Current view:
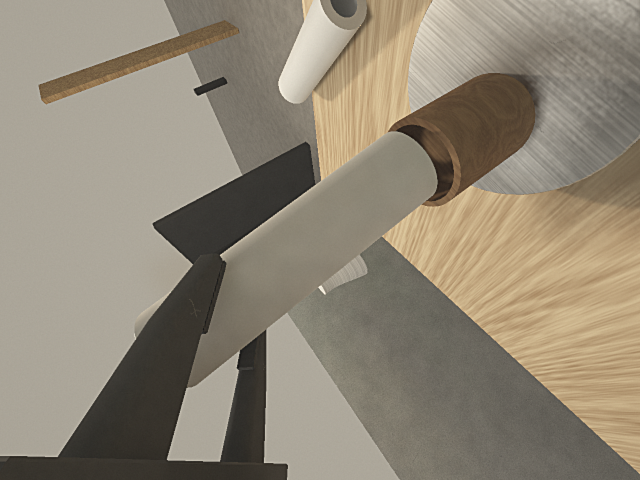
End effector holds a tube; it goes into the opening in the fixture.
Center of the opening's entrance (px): [417, 165]
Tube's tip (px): [405, 167]
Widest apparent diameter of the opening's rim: 82 px
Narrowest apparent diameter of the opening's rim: 59 px
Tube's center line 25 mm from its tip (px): [363, 199]
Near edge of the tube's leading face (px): [426, 153]
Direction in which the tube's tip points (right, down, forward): [0.78, -0.61, 0.13]
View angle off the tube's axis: 59°
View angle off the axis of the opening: 50°
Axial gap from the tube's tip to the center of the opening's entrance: 5 mm
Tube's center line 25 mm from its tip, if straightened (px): [363, 194]
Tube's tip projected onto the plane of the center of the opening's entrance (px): [414, 161]

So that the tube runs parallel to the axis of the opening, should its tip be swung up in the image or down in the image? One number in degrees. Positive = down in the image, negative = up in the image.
+4

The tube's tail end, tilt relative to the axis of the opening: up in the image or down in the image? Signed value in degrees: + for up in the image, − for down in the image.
-4

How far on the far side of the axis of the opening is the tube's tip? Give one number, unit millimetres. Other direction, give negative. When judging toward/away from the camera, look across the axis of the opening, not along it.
0

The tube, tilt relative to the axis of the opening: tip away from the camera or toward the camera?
Toward

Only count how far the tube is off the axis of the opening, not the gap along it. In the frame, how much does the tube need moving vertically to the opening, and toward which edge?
2 mm, toward the bottom edge

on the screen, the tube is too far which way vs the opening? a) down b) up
b
